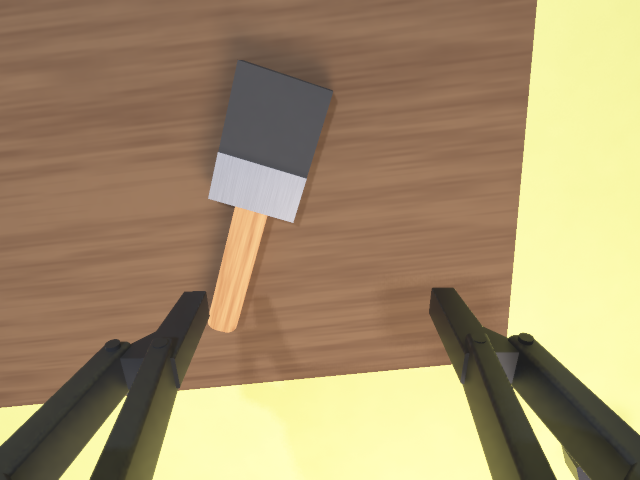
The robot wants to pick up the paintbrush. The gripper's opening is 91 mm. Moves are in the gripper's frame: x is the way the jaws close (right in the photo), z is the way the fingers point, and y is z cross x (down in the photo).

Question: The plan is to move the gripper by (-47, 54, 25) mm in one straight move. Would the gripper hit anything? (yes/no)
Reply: no
